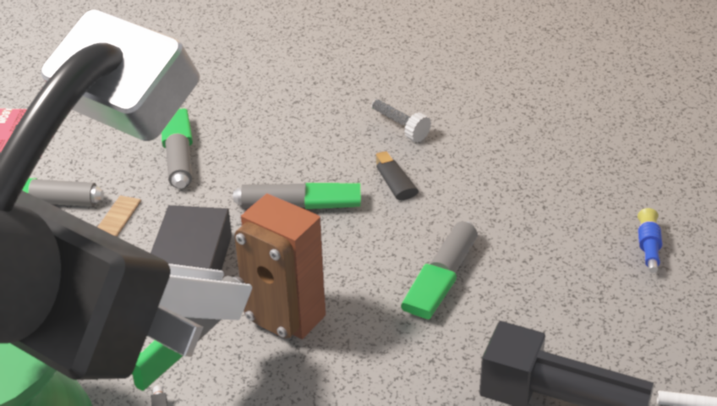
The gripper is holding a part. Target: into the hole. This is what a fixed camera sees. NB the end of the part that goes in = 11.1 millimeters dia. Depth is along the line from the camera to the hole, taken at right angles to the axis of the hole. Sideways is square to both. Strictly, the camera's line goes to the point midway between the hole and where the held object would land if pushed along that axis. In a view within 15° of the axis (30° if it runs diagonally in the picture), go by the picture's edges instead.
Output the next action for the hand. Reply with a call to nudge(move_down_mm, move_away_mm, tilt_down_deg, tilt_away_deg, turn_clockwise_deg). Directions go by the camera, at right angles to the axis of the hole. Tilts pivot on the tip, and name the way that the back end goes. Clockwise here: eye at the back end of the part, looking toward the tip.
nudge(6.1, -4.3, 0, 1, 0)
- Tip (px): [240, 282]
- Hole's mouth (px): [265, 274]
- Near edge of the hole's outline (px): [269, 270]
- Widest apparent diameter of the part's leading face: 13 px
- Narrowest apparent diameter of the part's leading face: 7 px
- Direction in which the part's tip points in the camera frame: [0.55, -0.52, 0.65]
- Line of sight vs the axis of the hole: 57 degrees
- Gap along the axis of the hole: 12.0 mm
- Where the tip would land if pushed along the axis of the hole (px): [254, 269]
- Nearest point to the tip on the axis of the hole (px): [251, 287]
